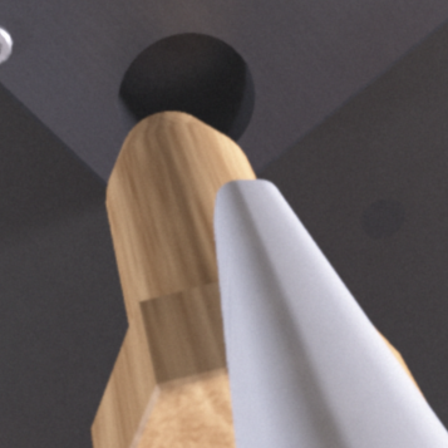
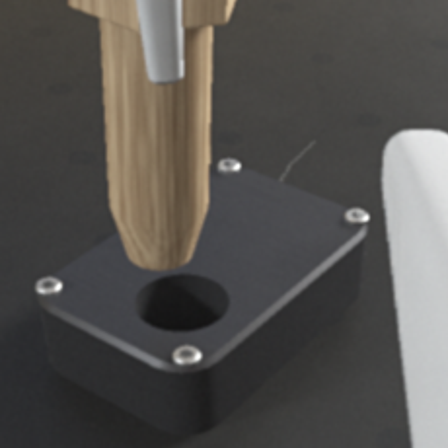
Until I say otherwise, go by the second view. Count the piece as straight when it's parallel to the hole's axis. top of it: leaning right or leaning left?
right
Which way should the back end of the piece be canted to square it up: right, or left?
It should be canted left.
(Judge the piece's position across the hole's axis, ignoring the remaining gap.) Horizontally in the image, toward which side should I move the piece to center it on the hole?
The right.
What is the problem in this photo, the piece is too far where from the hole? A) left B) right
A
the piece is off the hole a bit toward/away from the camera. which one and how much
toward, 2.3 mm
